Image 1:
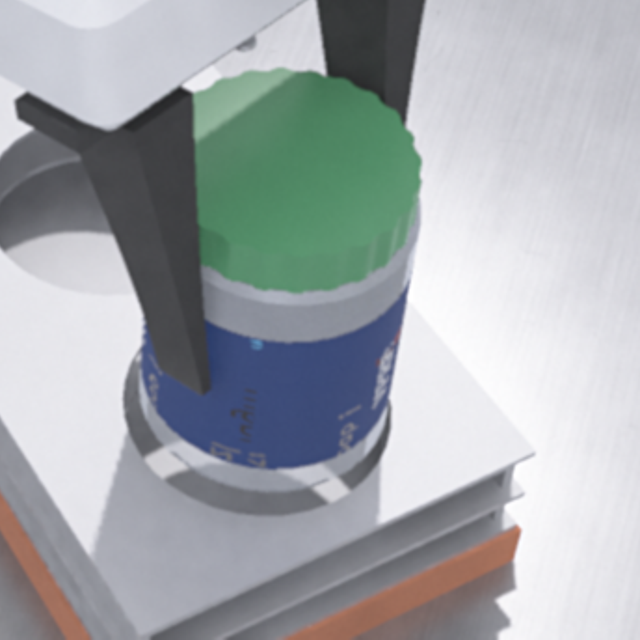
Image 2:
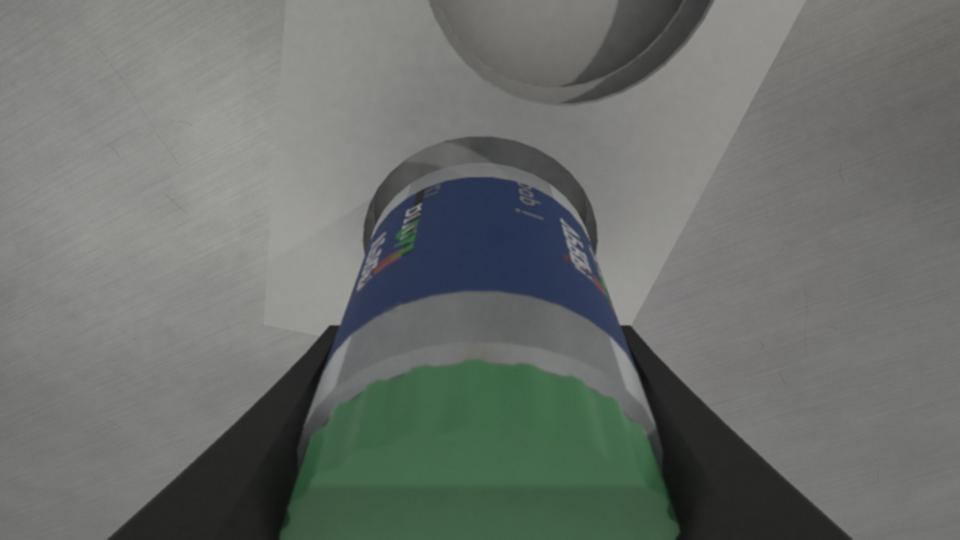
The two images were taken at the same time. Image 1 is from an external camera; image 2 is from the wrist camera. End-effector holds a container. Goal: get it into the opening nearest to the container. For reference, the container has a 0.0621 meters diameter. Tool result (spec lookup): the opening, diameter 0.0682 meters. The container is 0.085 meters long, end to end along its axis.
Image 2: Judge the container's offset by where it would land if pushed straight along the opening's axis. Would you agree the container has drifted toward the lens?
No
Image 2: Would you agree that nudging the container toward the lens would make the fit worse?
No
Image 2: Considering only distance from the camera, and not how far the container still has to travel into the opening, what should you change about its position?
Move it closer to the camera
